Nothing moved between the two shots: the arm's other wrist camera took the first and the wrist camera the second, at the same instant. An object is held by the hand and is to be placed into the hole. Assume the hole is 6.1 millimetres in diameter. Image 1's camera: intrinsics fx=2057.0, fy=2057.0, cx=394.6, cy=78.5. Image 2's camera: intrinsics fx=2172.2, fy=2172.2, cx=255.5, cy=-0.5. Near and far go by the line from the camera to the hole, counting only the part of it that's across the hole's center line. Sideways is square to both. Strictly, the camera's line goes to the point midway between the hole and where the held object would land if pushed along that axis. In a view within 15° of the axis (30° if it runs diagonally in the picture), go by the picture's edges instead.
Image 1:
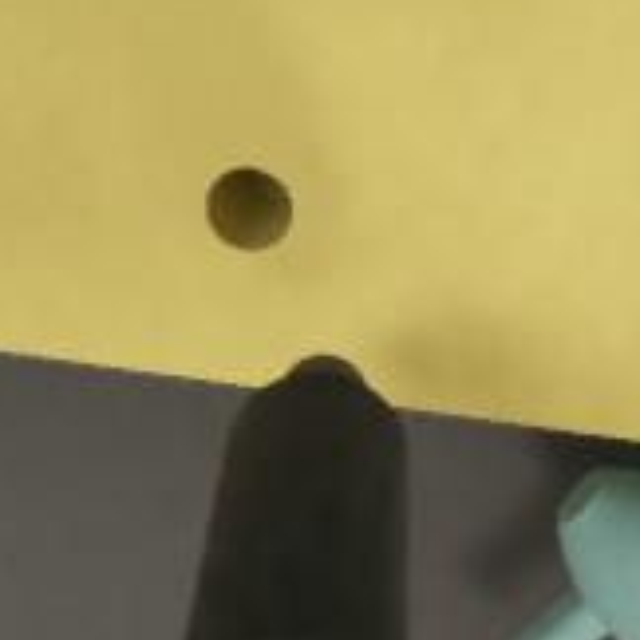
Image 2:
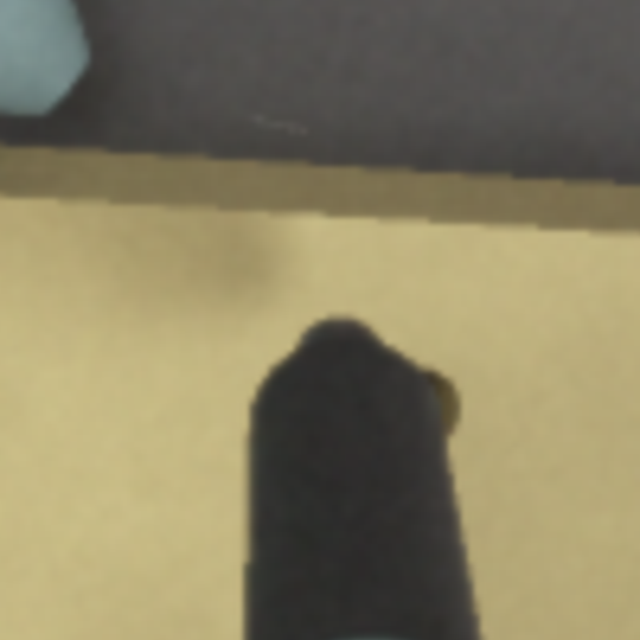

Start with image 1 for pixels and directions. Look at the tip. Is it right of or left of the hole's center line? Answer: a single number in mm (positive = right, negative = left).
10
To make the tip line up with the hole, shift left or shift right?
Left
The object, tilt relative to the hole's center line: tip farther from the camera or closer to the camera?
Farther
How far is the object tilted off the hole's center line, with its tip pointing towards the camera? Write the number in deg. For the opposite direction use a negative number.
-5
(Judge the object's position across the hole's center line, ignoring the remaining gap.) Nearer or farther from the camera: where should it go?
nearer
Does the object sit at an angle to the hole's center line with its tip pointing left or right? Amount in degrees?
Left, 5 degrees
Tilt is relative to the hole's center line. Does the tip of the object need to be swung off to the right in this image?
Yes.
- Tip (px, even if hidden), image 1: [324, 386]
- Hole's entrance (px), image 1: [249, 210]
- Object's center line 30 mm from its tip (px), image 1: [301, 607]
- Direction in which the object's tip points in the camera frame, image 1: [0.01, -0.23, 0.97]
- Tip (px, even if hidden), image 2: [339, 349]
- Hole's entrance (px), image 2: [415, 411]
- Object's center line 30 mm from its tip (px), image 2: [357, 589]
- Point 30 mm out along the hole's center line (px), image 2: [517, 616]
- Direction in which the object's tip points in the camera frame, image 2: [0.01, -0.23, 0.97]
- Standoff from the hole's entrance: 10 mm
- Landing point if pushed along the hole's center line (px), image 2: [316, 297]
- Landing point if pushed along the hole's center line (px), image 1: [347, 325]
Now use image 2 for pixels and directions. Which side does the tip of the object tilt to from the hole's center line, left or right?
Right
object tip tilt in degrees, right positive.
7
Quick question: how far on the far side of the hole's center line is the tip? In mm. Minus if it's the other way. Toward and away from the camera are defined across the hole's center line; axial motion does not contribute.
-10
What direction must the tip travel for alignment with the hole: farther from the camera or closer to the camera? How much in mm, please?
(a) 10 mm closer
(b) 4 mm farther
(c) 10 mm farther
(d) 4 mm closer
c
